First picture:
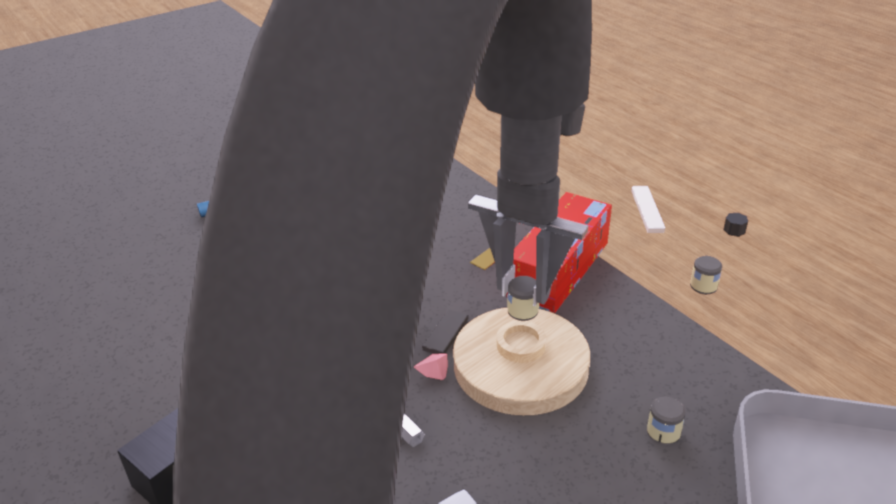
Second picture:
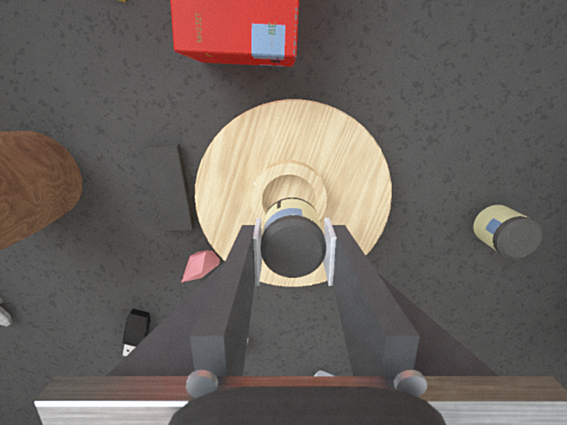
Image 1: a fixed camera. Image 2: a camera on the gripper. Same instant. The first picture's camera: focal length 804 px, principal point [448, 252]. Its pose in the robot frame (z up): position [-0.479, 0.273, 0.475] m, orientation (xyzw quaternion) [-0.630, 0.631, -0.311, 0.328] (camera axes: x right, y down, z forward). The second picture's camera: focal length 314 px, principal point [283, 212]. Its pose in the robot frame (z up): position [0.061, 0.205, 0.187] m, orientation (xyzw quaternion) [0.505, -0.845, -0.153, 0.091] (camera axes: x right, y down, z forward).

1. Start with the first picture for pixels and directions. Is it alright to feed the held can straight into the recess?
Yes. It's lined up and straight, so push it straight in.
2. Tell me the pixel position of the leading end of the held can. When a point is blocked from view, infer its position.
[522, 312]
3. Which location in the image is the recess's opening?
[521, 336]
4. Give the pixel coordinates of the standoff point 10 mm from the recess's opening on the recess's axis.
[521, 327]
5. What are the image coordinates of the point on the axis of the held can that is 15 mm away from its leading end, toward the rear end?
[523, 298]
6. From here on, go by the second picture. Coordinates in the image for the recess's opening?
[288, 201]
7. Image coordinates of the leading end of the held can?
[291, 221]
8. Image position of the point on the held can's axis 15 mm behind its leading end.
[292, 235]
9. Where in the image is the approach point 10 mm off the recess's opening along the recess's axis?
[289, 207]
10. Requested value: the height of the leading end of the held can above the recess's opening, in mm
27.0 mm
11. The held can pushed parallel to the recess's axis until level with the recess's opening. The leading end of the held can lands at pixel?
[290, 202]
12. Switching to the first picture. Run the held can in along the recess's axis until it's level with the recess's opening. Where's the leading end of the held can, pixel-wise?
[521, 337]
